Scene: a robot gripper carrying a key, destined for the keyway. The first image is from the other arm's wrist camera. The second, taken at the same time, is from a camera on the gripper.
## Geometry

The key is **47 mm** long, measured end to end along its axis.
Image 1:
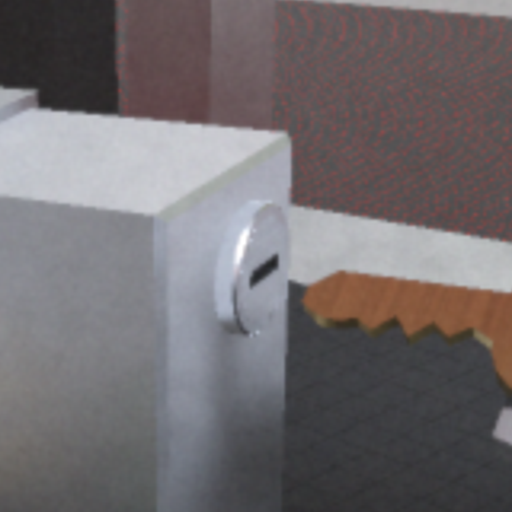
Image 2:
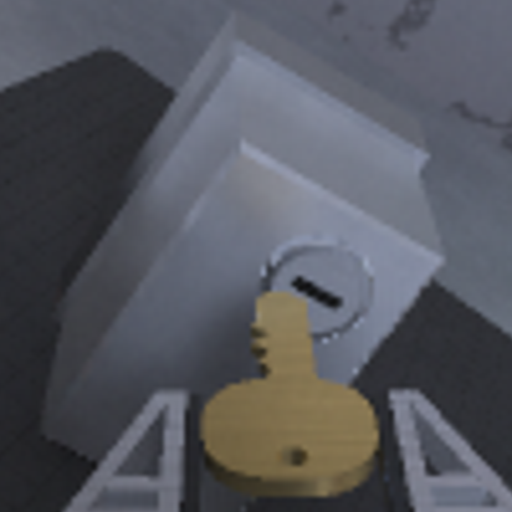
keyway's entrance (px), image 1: [264, 270]
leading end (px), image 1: [306, 298]
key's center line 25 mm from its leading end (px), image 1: [501, 325]
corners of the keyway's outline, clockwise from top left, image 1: [250, 272], [278, 252], [277, 268], [249, 289]
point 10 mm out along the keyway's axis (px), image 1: [333, 280]
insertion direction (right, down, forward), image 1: [-0.83, -0.21, 0.52]
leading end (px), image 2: [275, 296]
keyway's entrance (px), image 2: [316, 293]
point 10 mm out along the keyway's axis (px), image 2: [320, 324]
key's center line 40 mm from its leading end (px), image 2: [291, 452]
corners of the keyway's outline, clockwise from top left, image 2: [297, 274], [343, 300], [335, 311], [289, 285]
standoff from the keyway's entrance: 9.8 mm
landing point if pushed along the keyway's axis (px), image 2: [274, 267]
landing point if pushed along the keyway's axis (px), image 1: [237, 287]
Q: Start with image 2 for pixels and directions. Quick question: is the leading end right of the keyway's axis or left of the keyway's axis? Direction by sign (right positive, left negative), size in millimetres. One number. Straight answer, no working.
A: -6.4
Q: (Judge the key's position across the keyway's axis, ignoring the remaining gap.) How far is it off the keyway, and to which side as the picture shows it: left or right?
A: 6.4 mm to the left
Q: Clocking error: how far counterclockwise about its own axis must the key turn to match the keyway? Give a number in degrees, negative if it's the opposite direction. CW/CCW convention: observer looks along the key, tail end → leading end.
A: -32
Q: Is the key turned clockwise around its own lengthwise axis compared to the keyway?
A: no
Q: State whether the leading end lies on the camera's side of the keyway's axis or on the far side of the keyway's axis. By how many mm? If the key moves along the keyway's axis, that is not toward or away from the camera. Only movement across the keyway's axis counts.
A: camera's side, 5.4 mm
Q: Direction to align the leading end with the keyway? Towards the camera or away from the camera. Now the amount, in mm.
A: away, 5.4 mm
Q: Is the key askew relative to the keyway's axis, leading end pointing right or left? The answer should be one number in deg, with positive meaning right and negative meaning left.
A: -1
